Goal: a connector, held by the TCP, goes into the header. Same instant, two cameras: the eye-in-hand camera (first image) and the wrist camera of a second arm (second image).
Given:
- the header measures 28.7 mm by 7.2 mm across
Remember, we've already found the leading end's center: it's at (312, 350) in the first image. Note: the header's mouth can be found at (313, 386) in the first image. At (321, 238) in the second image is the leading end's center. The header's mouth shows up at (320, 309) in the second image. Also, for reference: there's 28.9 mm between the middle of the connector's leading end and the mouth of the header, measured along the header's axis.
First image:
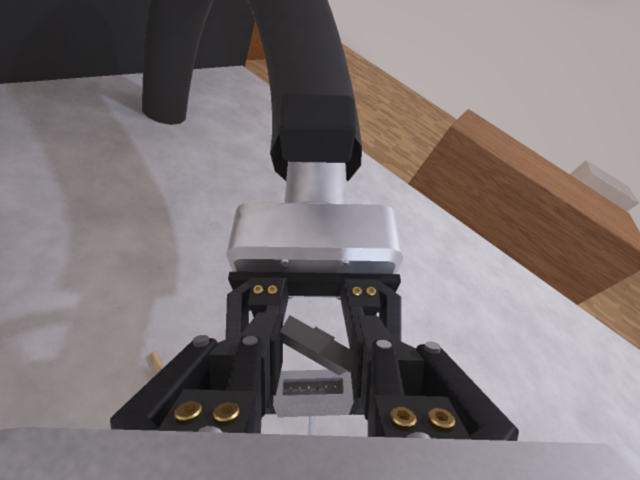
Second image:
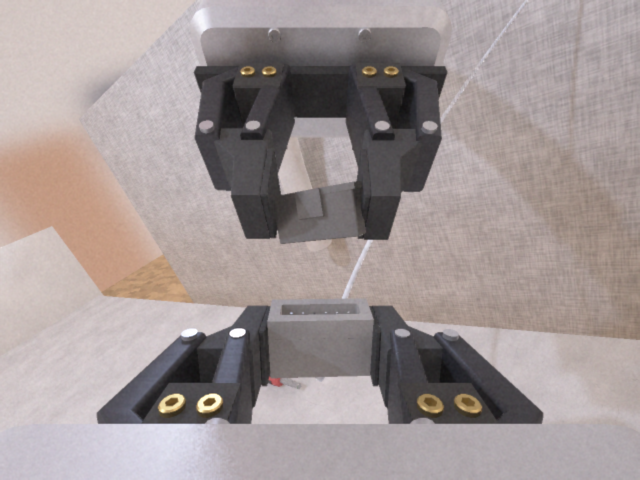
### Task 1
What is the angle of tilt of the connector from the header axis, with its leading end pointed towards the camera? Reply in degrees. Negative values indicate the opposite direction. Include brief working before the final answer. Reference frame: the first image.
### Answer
Leading end at (312, 350)
10 mm back along its center line: (316, 346)
If it were straight, that would be at (312, 340)
The difference has a component of 4.9 px closer to the camera
At about 2.51 px/mm, that's 4.9 / 2.51 = 2.0 mm
Its tail end leans asin(2.0 / 10) = 12° that way, so its leading end points farther from the camera
Final answer: -12
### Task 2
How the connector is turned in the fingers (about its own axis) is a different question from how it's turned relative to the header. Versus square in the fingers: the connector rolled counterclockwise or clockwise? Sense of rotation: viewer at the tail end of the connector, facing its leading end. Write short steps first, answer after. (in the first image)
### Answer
Across its leading end, its midline runs from (282, 333) to (342, 368)
Square in the fingers, that would run from (278, 348) to (345, 353)
So it's rolled about 25° clockwise
Final answer: Clockwise
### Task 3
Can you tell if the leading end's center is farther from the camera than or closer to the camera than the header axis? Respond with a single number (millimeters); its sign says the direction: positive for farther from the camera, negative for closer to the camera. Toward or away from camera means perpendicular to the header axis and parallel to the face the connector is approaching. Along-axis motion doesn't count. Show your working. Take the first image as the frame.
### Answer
The first image: leading end at (312, 350), header at (313, 386)
The second image: leading end at (321, 238), header at (320, 309)
Let g be the gap along the axis, d the offset away from the first image's camera, and s the offset to the right in the first image
s ≈ -0.3 mm
In the first image it looks 13.2 mm out along the axis: 0.28 g + 0.96 d = 13.2
In the second image it looks 22.0 mm out along the axis: 0.86 g - 0.51 d - 0.01 s = 22.0
Solving: g = 28.8 mm, d = 5.4 mm
Final answer: 5.4
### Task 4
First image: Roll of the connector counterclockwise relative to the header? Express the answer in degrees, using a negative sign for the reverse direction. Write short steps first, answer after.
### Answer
Across its leading end, its midline runs from (282, 333) to (342, 368)
Matched to the header, that would run from (278, 350) to (345, 351)
So it's rolled about 28° clockwise
Final answer: -28
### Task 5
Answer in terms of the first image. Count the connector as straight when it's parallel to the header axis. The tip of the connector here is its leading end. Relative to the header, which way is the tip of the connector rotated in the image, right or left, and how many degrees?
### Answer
Left, 9 degrees
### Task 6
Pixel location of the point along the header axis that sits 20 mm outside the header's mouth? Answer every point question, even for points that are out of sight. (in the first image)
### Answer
(313, 371)
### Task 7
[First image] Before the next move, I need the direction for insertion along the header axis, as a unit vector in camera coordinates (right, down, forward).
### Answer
[-0.02, 0.66, 0.75]
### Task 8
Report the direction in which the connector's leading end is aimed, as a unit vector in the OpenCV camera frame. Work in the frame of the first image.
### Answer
[-0.18, 0.49, 0.85]
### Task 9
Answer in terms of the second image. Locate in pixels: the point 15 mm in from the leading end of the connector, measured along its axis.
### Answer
(313, 192)
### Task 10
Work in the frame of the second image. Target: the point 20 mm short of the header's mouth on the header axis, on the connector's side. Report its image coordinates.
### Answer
(320, 258)
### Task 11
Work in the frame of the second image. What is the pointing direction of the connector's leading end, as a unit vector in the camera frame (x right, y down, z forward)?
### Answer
[0.16, 0.98, 0.13]
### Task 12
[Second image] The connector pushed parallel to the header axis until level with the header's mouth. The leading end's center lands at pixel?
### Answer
(321, 317)
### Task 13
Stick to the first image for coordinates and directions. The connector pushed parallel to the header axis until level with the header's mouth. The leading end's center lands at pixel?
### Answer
(312, 374)
